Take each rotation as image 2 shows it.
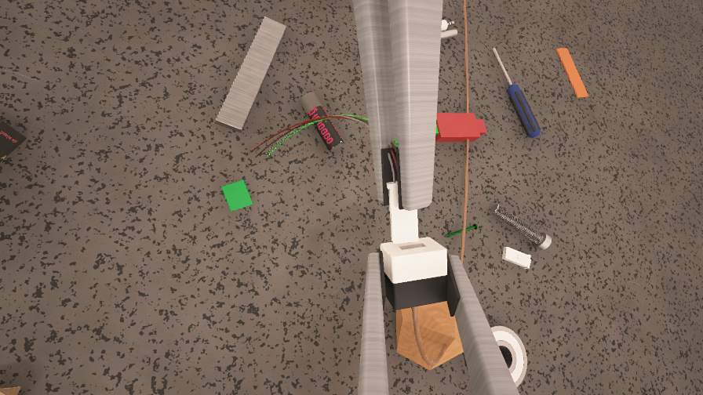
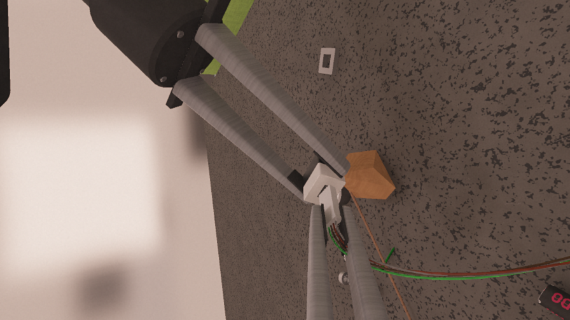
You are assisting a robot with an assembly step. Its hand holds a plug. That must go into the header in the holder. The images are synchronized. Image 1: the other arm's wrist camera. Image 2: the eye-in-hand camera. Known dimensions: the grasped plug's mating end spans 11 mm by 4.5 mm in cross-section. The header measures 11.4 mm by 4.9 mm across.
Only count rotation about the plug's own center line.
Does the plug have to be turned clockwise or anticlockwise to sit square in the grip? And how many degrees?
29° anticlockwise
